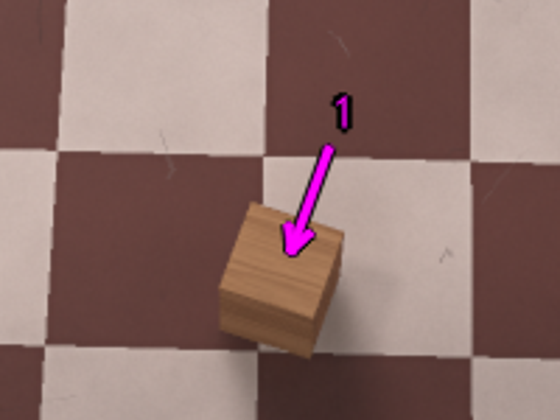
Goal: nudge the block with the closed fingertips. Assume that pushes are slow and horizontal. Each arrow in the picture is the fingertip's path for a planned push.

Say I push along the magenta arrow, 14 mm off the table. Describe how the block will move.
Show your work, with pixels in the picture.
The push goes from (328, 148) to (291, 250).
In the picture, it goes mostly down.
The center of mass is at (281, 281).
The push's line passes through the center of mass.
Pushing down, through the center of mass, slides it with almost no turn.
Answer: It slides along with almost no turn.
